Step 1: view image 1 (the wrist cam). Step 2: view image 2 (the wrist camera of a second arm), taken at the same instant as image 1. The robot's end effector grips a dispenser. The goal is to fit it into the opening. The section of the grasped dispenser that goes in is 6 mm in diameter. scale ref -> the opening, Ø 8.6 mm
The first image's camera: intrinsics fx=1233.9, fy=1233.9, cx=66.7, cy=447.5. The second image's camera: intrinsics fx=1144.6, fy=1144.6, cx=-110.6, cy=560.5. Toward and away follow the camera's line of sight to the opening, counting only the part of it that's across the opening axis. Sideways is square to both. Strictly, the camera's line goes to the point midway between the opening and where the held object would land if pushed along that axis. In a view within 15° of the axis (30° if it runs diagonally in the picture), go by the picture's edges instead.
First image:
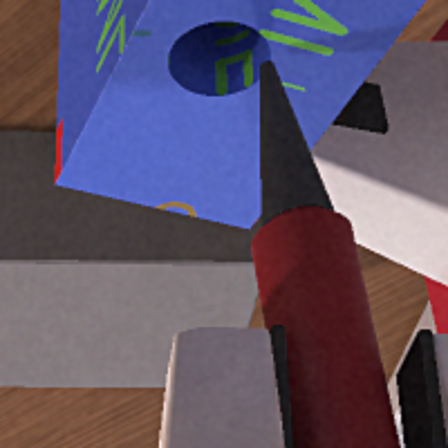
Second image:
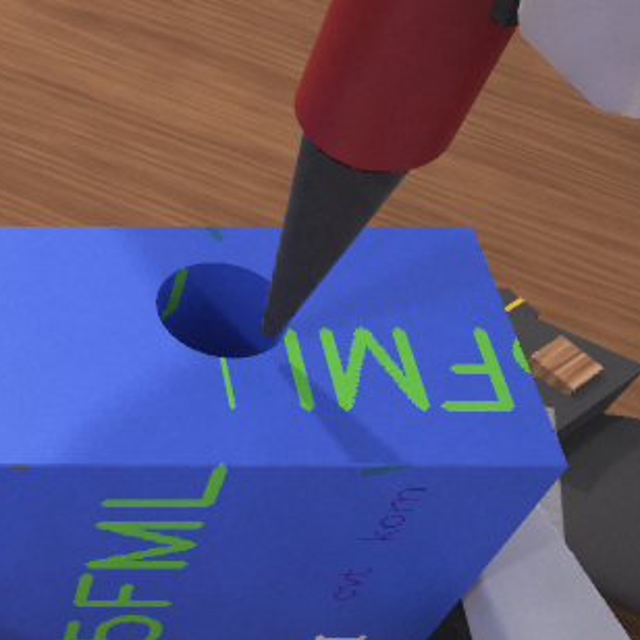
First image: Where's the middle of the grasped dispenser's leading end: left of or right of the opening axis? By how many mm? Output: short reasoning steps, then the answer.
Tip at (267, 65), opening at (219, 60)
Gap along the axis ≈ 1.5 mm
Pushed straight in, it lands at (266, 52)
Its miss has a component of 47.4 px right
Scale that way ≈ 12.15 px/mm
Offset = 47.4 / 12.15 = 3.9 mm
Answer: Right, 3.9 mm
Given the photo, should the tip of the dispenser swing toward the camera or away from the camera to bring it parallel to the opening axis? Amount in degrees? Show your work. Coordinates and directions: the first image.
Tip at (267, 65)
30 mm back along its center line: (331, 387)
If it were straight, that would be at (289, 381)
The difference has a component of 11.1 px away from the camera
At about 6.84 px/mm, that's 11.1 / 6.84 = 1.6 mm
Its tail end leans asin(1.6 / 30) = 3° that way, so its tip points toward the camera
Answer: Away, 3°
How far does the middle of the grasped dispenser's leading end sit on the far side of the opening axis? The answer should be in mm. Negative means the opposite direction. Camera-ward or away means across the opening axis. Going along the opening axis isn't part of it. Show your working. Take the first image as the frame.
The first image: tip at (267, 65), opening at (219, 60)
The second image: tip at (270, 330), opening at (222, 308)
Let g be the gap along the axis, d the offset away from the first image's camera, and s the offset to the right in the first image
s ≈ 3.9 mm
In the first image it looks 0.8 mm out along the axis: 0.72 g + 0.7 d - 0.02 s = 0.8
In the second image it looks -0.5 mm out along the axis: 0.73 g - 0.52 d - 0.44 s = -0.5
Solving: g = 1.5 mm, d = -0.3 mm
Answer: -0.3
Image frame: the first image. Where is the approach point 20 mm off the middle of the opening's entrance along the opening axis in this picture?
(228, 256)
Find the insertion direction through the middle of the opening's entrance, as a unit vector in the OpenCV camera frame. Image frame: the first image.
[0.02, -0.89, 0.45]
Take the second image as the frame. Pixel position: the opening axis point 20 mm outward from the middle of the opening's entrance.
(320, 19)
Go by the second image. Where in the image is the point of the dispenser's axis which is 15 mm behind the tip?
(358, 145)
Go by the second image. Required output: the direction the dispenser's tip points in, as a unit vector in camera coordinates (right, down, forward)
[0.00, 0.44, 0.90]
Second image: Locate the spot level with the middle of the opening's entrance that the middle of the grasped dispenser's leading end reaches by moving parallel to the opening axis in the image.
(263, 346)
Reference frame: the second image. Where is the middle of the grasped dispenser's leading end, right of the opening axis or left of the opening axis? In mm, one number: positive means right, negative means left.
3.2
